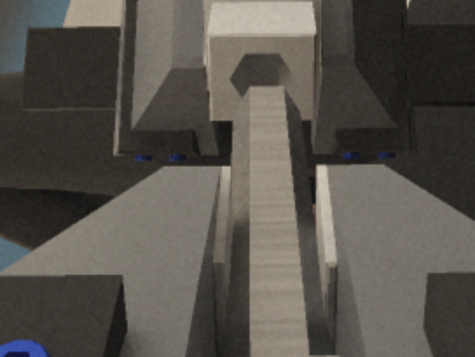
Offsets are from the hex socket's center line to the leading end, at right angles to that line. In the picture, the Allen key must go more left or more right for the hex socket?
More left

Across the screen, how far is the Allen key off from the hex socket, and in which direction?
0.7 mm to the right

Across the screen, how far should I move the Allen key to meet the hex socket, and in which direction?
0.7 mm to the left

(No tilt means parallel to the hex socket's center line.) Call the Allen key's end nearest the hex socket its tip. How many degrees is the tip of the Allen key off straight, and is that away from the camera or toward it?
3°, away from the camera

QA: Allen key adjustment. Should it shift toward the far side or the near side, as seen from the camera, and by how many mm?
Far side, 0.8 mm

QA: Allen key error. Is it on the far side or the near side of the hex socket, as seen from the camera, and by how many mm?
Near side, 0.8 mm

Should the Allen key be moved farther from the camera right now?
Yes
